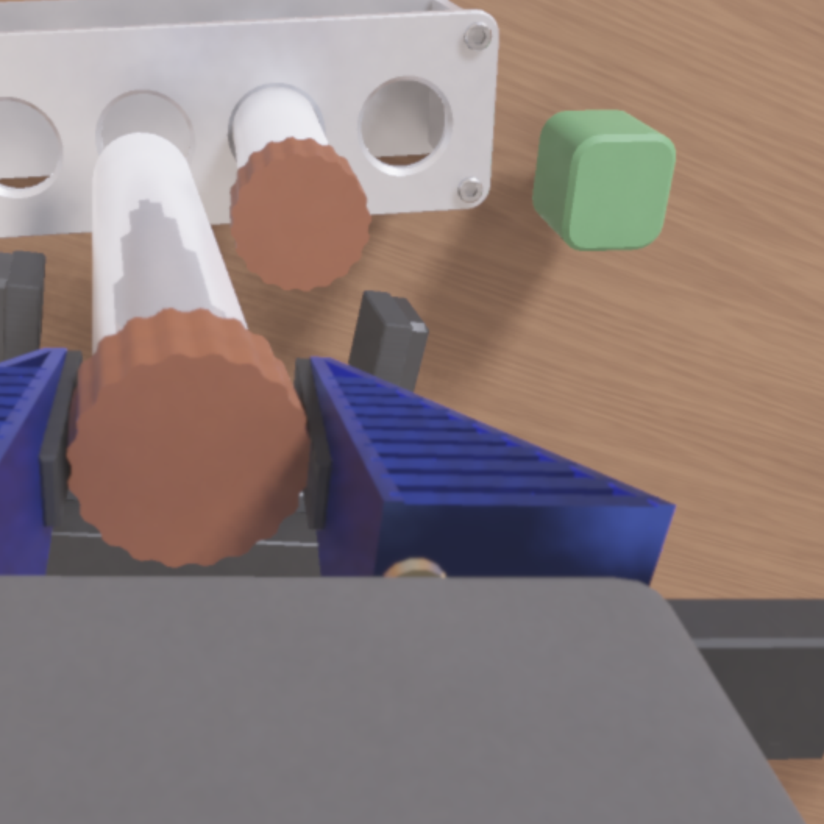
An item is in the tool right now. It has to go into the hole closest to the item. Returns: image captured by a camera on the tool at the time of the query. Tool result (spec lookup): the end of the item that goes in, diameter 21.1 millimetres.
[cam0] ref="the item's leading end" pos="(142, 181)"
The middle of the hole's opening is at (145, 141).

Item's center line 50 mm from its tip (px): (154, 250)
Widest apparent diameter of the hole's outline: 93 px
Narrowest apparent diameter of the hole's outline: 87 px
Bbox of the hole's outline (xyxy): [100, 95, 190, 185]
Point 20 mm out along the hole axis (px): (141, 162)
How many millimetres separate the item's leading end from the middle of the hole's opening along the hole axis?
Unclear when looking along the axis: probably 19 to 46 mm. A side view would help.
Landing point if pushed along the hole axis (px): (149, 145)
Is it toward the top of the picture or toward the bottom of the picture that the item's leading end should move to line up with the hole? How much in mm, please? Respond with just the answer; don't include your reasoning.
Up, 1.0 mm
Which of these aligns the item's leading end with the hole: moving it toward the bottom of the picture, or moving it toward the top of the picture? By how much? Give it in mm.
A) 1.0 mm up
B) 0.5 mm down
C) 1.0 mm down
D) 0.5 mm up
A
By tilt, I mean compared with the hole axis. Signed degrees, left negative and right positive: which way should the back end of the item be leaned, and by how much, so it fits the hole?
-6°
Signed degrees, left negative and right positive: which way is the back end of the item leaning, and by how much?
+6°
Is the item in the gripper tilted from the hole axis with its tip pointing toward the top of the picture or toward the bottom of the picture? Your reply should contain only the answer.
Down
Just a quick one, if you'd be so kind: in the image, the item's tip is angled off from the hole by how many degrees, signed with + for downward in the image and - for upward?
+2°
